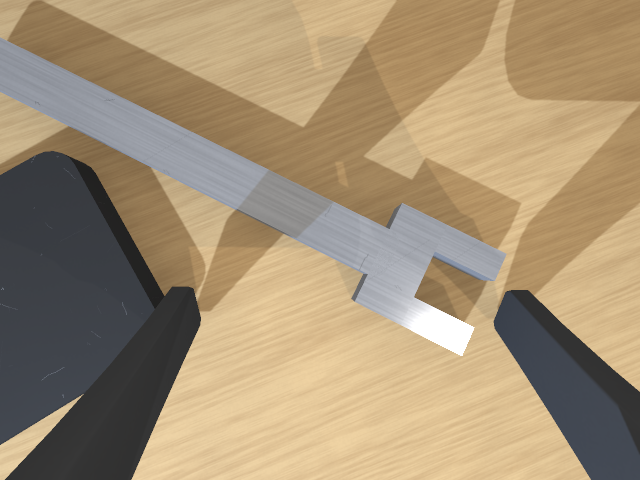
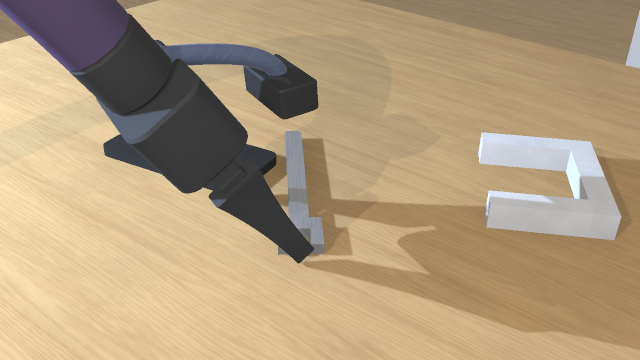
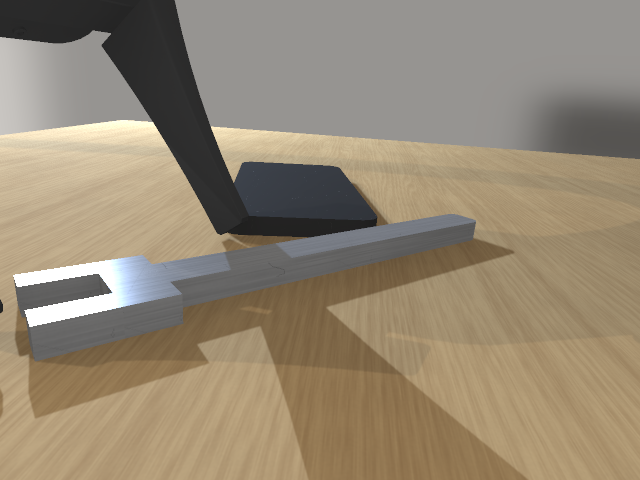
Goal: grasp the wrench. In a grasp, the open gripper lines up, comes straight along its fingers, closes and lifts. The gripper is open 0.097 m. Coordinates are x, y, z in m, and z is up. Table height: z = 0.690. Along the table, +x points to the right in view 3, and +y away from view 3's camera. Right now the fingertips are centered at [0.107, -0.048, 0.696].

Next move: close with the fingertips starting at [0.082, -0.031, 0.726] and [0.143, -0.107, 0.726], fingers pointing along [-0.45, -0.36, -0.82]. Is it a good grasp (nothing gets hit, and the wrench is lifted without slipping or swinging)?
No.
